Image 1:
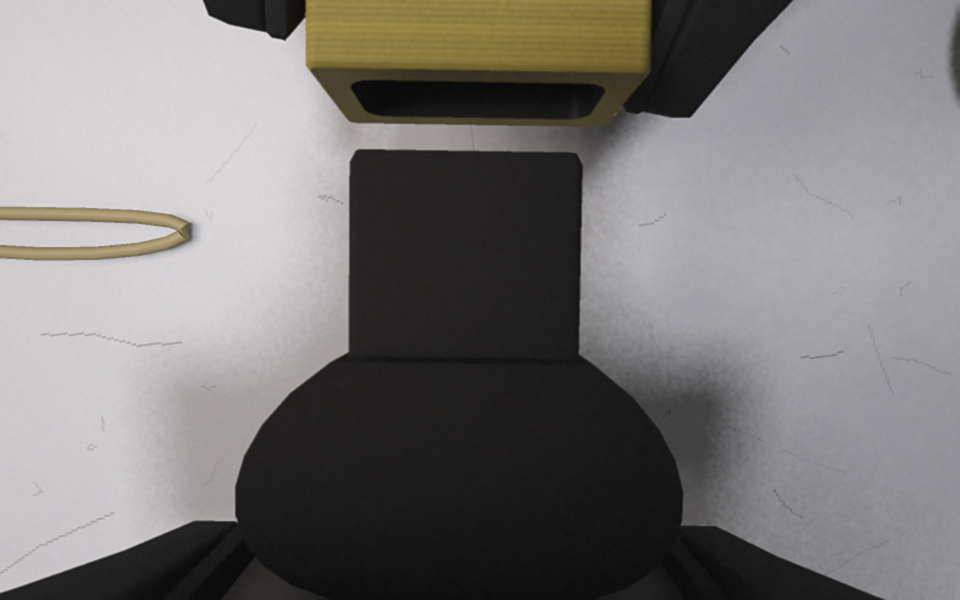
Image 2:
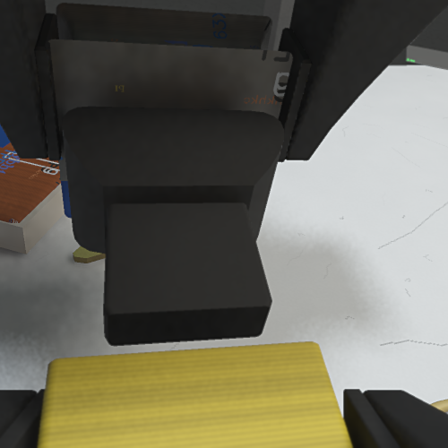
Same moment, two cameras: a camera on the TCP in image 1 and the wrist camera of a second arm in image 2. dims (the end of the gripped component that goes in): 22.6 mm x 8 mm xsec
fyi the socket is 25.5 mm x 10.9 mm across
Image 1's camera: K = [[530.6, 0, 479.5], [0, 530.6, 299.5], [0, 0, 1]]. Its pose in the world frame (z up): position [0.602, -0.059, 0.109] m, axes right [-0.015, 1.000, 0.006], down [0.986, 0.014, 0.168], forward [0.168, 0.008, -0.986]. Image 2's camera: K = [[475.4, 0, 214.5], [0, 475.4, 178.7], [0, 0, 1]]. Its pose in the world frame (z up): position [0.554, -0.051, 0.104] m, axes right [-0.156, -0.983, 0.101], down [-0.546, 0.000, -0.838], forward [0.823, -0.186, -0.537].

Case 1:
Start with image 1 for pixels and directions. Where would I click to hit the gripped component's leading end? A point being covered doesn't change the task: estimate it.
(467, 159)
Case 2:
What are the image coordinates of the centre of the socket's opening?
(477, 101)
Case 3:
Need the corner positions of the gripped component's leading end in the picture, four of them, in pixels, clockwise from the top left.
(353, 148), (578, 152), (565, 169), (369, 166)
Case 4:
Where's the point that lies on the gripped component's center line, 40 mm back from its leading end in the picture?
(462, 544)
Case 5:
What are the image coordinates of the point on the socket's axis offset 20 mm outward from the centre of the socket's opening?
(475, 290)
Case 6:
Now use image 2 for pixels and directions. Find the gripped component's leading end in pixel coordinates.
(189, 326)
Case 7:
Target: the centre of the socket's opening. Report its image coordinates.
(185, 382)
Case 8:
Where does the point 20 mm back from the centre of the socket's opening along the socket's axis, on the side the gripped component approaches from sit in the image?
(173, 258)
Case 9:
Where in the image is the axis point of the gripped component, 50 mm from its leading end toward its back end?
(165, 119)
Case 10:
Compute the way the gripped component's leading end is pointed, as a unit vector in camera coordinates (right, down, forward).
[0.14, 0.65, -0.74]
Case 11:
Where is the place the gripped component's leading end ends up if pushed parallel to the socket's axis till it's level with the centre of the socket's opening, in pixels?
(194, 373)
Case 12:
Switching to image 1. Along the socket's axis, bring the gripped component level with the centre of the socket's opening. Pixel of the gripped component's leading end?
(467, 94)
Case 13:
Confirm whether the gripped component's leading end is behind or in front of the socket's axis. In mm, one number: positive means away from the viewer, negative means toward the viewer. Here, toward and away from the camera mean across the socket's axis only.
-2
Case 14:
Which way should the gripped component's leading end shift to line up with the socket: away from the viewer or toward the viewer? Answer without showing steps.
Away
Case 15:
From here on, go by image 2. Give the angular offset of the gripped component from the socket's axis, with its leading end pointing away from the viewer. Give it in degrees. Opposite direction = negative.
-1
